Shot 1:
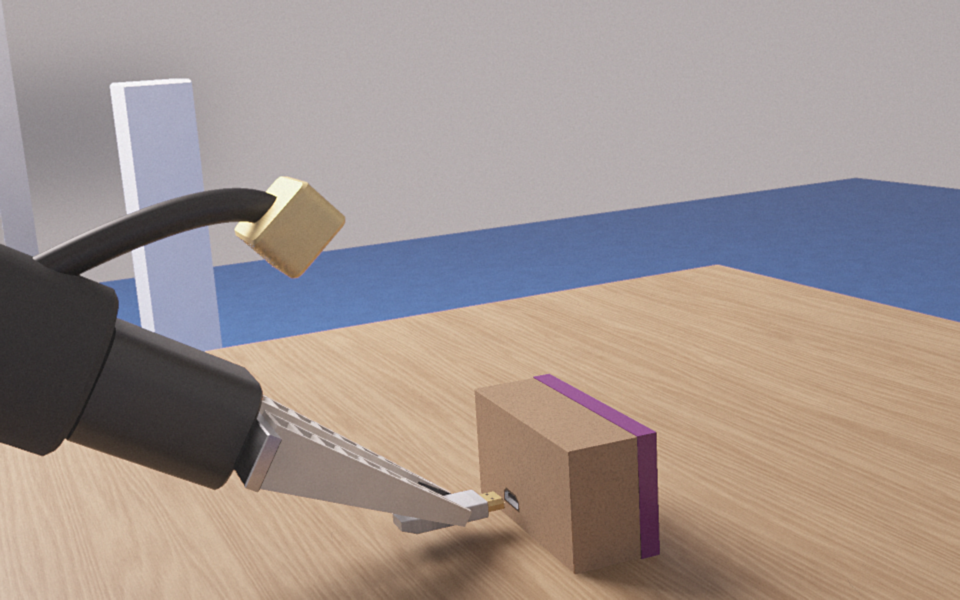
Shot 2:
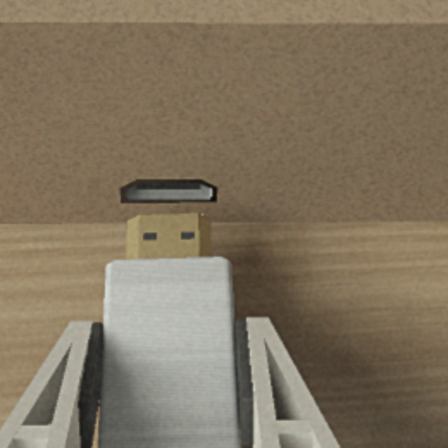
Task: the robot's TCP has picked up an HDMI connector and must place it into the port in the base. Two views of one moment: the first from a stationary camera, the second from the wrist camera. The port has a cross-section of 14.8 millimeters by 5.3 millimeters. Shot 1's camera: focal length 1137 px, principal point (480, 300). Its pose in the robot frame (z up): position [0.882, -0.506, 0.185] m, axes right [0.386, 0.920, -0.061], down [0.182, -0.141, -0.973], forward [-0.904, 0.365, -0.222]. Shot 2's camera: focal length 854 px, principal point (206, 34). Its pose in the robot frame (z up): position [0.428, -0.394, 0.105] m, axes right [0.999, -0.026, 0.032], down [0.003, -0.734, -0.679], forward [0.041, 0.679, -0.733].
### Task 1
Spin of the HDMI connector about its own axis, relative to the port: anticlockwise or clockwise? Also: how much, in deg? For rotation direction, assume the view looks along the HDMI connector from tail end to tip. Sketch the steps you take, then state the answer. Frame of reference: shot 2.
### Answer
Across its tip, its midline runs from (127, 221) to (210, 218)
Matched to the port, that would run from (127, 220) to (210, 219)
So it's rolled about 2° anticlockwise
=> Anticlockwise, 2 degrees

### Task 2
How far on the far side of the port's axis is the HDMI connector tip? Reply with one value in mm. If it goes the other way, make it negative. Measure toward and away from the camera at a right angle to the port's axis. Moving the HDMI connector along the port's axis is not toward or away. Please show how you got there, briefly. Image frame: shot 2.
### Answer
Shot 2: tip at (169, 220), port at (168, 191)
Shot 1: tip at (498, 499), port at (511, 498)
Let g be the gap along the axis, d the offset away from shot 2's camera, and s the offset to the right in shot 2
s ≈ 0.1 mm
In shot 2 it looks 4.8 mm out along the axis: 0.84 g + 0.54 d = 4.8
In shot 1 it looks -1.1 mm across the axis (down is positive): 0.91 d + 0.42 s = -1.1
Solving: g = 6.5 mm, d = -1.3 mm
=> -1.3
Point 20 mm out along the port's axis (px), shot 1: (471, 507)
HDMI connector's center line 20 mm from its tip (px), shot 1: (458, 508)
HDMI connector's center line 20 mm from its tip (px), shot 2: (169, 335)
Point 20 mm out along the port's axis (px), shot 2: (168, 298)
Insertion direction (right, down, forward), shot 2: [-0.03, -0.73, 0.68]
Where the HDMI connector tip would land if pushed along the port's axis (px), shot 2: (169, 187)
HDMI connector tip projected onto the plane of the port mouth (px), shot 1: (511, 496)

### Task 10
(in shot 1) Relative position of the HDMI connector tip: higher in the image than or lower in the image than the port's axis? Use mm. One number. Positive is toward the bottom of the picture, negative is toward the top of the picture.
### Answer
-1.1

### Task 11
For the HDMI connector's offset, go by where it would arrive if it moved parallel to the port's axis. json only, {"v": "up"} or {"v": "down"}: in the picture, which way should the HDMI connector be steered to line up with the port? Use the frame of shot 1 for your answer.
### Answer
{"v": "down"}
